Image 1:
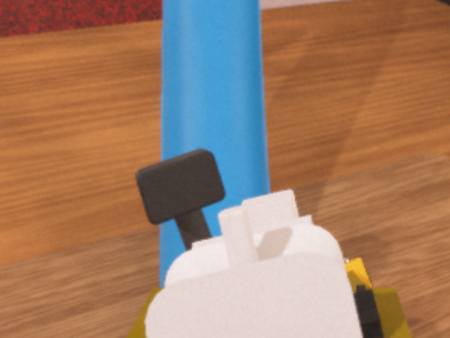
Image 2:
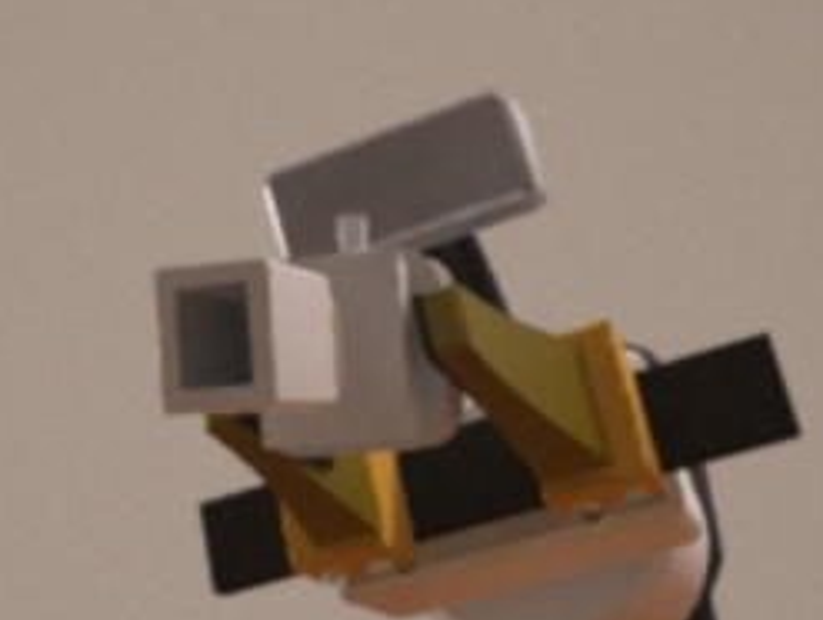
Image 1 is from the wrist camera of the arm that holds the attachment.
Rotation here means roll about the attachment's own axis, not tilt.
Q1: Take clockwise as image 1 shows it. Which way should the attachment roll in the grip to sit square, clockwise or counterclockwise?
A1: Clockwise
